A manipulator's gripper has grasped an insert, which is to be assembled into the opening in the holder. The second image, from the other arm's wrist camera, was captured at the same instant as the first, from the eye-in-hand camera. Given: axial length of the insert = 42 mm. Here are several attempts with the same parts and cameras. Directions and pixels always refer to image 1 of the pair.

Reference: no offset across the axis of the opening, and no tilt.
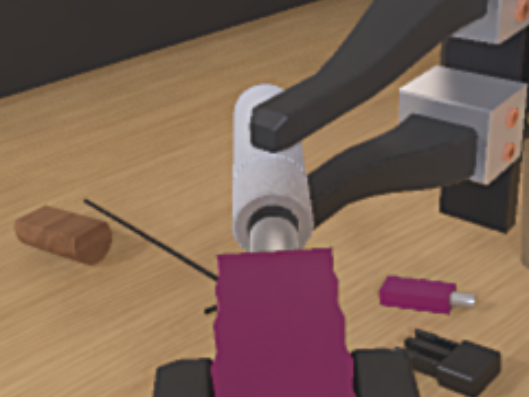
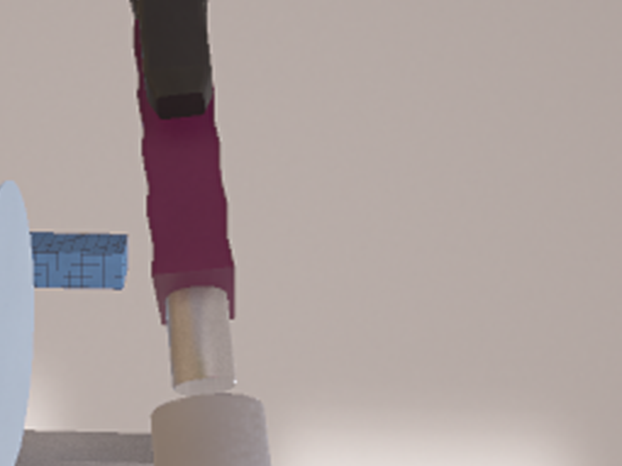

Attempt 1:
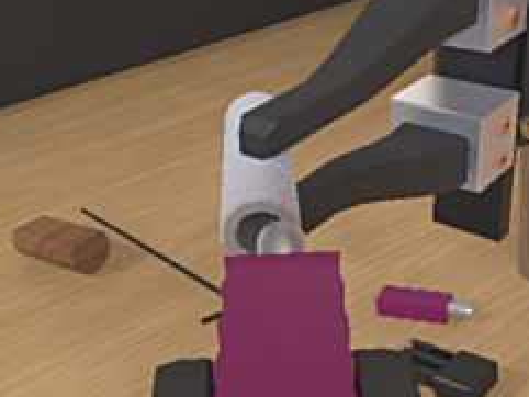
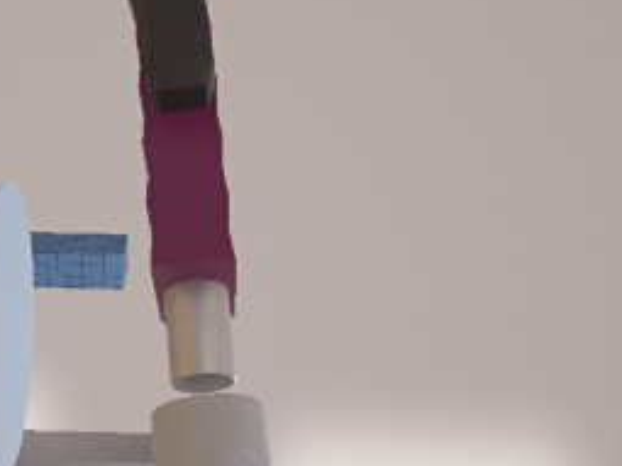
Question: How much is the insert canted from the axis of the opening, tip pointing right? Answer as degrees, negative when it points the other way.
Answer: 2
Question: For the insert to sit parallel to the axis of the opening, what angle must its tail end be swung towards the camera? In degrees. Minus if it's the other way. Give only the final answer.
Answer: -1
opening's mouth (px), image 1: (260, 234)
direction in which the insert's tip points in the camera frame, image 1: [0.04, -0.45, 0.89]

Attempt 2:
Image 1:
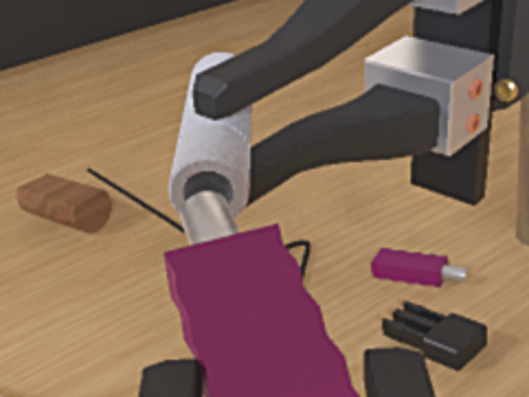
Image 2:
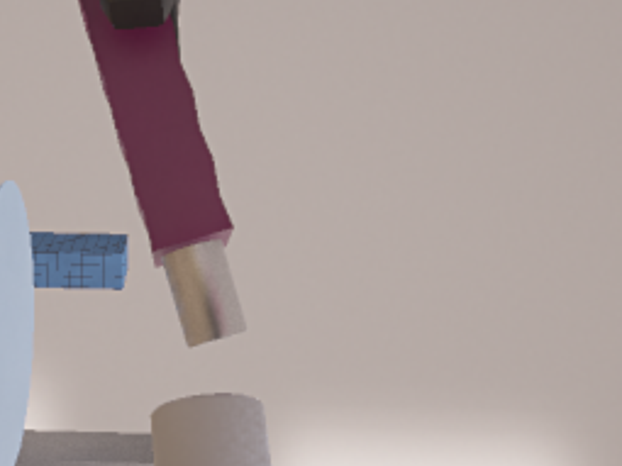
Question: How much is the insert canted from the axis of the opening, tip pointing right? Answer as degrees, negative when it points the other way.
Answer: -20
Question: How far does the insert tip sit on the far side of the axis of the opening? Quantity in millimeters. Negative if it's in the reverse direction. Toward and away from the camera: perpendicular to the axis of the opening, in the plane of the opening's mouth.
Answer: -1.9
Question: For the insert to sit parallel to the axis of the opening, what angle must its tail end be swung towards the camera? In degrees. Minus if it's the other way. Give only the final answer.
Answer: 7
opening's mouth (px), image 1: (208, 193)
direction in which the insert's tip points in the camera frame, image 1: [-0.29, -0.62, 0.73]

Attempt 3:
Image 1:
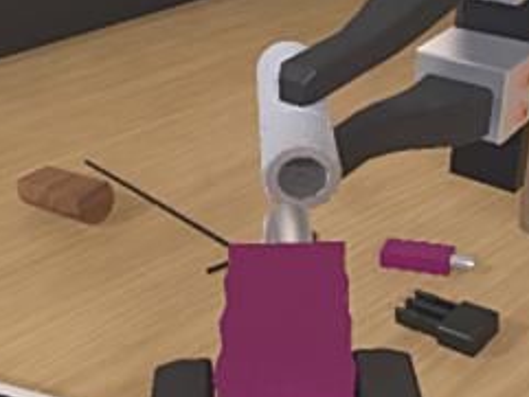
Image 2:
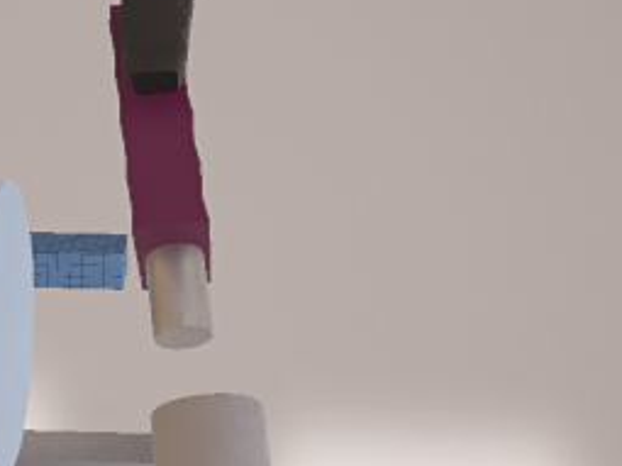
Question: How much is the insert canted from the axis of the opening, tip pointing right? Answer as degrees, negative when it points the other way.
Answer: 3
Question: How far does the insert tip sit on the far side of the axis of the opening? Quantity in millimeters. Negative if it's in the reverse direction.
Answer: 1.5
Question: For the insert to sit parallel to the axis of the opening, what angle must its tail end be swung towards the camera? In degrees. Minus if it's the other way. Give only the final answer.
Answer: 2
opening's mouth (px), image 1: (302, 178)
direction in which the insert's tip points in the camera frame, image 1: [0.06, -0.54, 0.84]

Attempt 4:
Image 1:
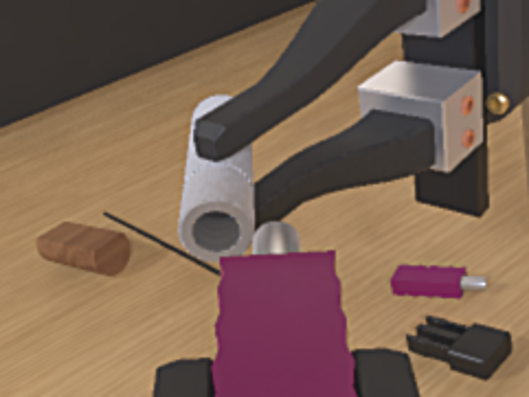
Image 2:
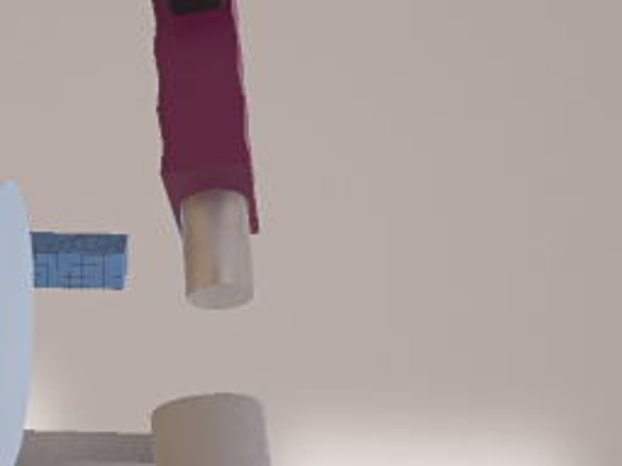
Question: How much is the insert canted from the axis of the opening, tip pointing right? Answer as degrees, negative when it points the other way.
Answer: 1
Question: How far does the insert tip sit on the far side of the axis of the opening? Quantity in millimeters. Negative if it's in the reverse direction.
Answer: -3.8
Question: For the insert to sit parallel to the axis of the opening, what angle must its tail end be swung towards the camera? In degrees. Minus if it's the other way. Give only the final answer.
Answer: -2
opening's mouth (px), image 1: (216, 232)
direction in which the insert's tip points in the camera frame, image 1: [0.02, -0.45, 0.89]
